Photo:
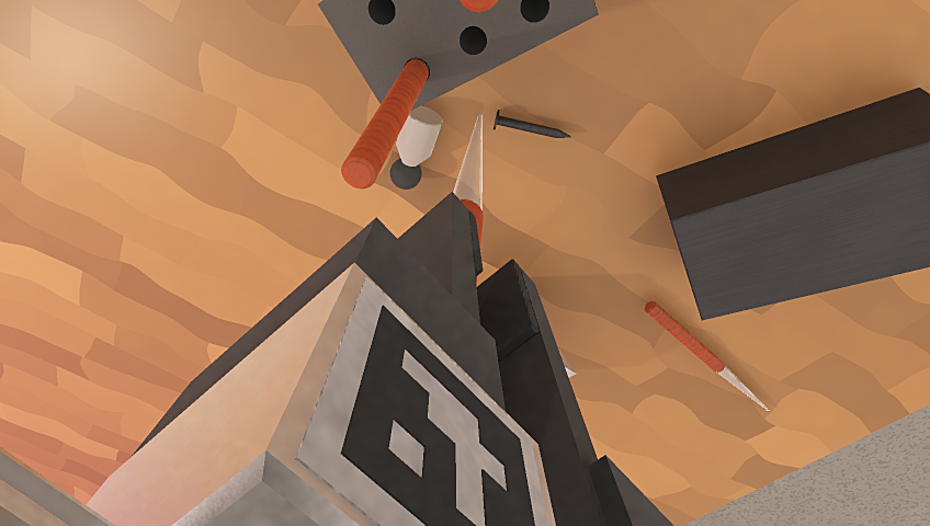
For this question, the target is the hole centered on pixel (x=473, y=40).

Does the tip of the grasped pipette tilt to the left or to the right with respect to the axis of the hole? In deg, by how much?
2° left
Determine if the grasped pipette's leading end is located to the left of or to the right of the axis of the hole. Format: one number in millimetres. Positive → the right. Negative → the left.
8.2
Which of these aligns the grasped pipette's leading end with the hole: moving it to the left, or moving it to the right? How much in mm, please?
8.2 mm left
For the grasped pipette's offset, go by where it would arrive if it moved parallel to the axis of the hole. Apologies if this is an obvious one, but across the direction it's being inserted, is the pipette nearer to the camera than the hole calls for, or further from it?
further
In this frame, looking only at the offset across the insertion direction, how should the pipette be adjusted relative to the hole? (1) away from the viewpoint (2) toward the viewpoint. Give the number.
2
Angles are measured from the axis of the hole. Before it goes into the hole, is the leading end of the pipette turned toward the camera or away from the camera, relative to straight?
away
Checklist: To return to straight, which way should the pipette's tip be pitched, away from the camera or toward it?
The tip should be pitched 2° toward the camera.
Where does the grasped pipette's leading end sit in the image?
x=480, y=116
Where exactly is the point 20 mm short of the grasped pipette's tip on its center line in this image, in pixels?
x=475, y=146
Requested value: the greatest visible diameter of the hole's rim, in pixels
29
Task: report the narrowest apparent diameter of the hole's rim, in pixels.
27
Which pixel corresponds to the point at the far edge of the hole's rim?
x=469, y=54
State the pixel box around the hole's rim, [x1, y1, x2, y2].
[459, 26, 486, 54]
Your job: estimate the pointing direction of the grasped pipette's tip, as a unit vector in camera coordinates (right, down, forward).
[0.10, -0.59, 0.81]
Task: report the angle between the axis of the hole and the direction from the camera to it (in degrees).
16
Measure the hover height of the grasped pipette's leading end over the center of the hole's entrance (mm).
24.1
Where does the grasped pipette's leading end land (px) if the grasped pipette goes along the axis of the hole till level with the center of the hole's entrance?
x=487, y=86
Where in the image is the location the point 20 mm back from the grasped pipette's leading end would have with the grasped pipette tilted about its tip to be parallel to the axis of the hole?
x=472, y=148
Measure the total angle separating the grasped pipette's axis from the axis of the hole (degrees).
3
